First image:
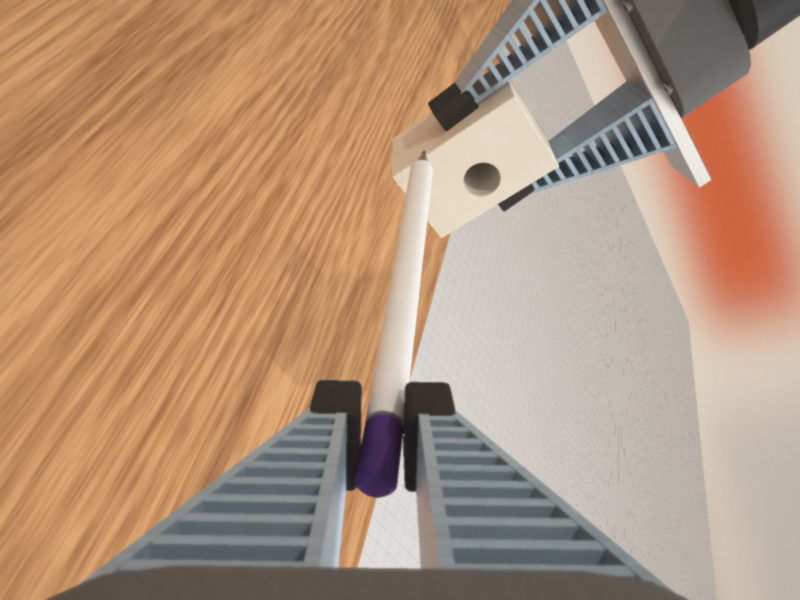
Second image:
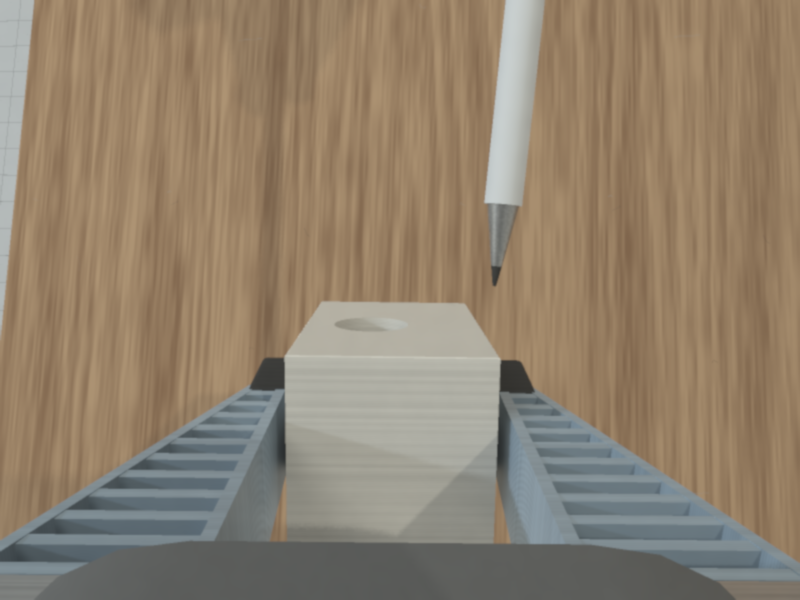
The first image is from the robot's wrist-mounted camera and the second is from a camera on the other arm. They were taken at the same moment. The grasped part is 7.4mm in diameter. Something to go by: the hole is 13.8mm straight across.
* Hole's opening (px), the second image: (371, 324)
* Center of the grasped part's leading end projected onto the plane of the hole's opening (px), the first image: (423, 144)
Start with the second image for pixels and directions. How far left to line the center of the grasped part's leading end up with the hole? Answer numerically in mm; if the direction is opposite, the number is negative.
23.5
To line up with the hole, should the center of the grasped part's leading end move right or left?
Left
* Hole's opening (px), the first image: (482, 179)
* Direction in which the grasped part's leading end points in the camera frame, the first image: [0.08, -0.56, 0.82]
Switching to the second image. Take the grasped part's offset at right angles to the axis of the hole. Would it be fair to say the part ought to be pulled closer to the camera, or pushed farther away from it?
pulled
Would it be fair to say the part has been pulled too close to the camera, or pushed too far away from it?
pushed
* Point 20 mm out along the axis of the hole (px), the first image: (488, 205)
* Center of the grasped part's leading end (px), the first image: (424, 151)
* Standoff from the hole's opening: 6.2 mm
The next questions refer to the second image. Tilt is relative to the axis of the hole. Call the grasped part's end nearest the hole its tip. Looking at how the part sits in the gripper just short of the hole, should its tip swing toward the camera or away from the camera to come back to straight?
Its tip should swing 3° away from the camera.
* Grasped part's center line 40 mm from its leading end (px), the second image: (516, 81)
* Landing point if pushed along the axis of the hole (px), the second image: (493, 316)
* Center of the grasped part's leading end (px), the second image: (494, 286)
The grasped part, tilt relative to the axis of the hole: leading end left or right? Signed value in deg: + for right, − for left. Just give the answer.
-4
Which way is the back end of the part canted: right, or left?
It's canted right.
